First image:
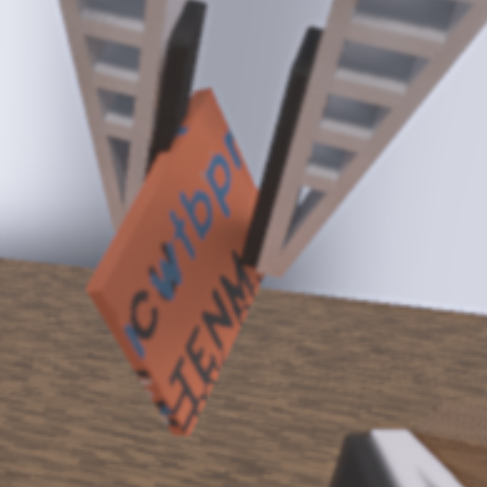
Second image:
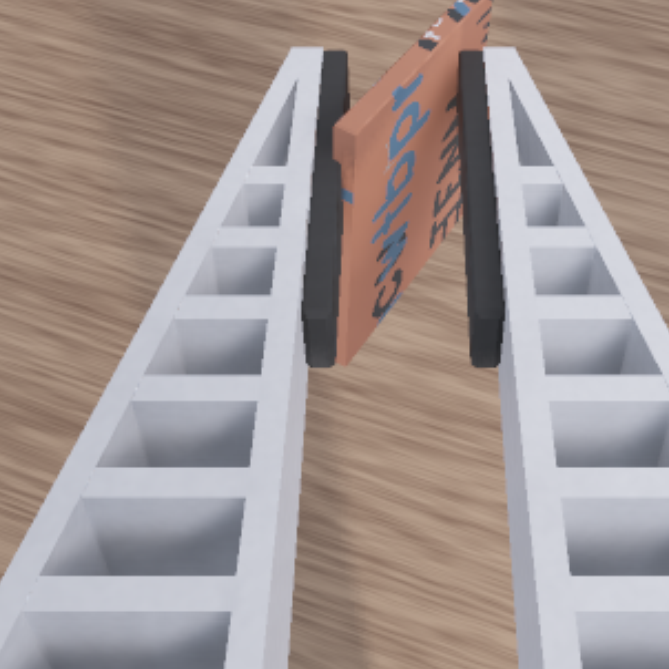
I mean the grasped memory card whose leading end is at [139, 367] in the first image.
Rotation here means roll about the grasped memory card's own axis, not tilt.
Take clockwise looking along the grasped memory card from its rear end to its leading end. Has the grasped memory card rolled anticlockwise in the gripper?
No
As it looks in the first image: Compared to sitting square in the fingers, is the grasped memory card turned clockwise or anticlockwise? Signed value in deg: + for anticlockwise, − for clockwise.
31
